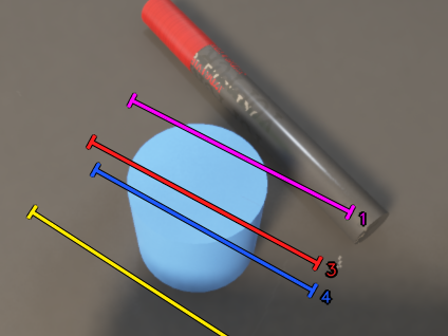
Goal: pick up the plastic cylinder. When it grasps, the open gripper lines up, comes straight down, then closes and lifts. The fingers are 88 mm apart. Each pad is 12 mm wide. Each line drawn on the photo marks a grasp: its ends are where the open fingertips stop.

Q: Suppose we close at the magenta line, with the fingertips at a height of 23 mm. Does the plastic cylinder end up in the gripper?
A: No.
